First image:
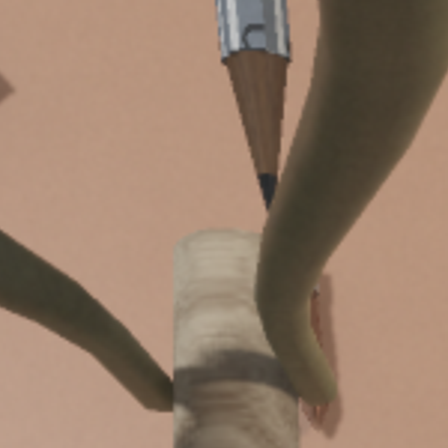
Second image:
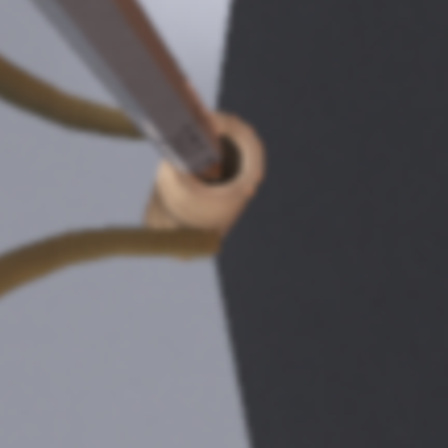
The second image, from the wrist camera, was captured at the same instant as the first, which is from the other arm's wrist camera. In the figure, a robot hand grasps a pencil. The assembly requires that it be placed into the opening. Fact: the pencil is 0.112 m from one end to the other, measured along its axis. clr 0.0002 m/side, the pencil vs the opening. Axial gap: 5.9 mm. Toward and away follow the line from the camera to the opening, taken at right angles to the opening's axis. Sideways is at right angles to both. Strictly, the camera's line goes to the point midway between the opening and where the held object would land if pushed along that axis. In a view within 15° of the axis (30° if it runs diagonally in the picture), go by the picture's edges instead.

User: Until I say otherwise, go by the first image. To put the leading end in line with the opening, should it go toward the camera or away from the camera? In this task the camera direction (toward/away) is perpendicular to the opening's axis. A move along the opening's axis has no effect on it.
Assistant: Away

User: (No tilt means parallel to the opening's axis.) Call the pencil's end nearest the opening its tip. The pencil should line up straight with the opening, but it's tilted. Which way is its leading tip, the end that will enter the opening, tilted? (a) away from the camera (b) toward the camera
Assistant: a

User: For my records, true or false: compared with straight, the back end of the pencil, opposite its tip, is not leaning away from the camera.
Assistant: True

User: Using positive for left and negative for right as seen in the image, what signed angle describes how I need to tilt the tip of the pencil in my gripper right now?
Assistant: 5°

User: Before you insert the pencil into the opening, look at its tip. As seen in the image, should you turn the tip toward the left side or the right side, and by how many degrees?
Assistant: The left side, 5 degrees
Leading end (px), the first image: (270, 213)
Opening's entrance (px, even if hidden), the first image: (235, 258)
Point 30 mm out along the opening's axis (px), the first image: (233, 57)
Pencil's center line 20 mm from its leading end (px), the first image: (255, 51)
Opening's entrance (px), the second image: (216, 158)
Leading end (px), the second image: (217, 177)
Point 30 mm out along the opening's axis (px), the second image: (244, 101)
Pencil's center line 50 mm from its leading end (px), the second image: (142, 75)
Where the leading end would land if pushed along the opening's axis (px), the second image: (212, 187)
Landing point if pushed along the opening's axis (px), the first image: (271, 253)
